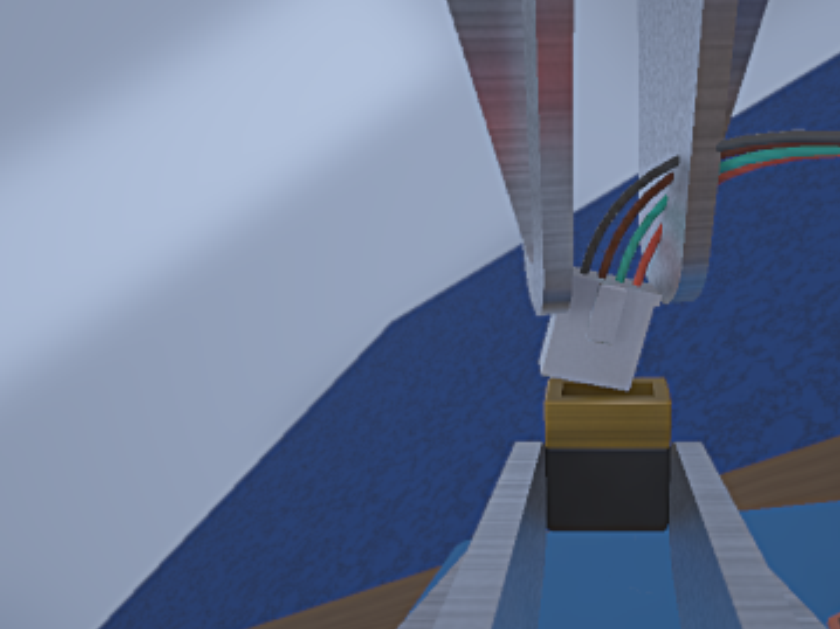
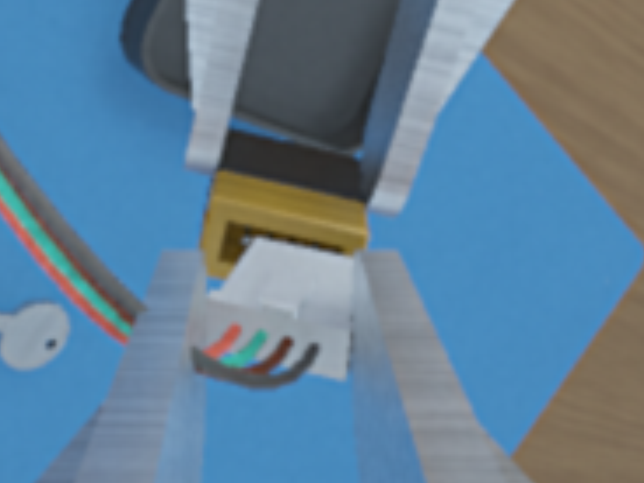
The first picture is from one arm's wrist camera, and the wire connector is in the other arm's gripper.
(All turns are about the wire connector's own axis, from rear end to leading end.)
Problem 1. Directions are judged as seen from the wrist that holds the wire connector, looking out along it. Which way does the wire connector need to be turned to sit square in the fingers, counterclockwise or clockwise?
counterclockwise

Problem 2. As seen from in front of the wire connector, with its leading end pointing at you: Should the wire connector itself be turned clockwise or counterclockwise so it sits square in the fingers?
clockwise
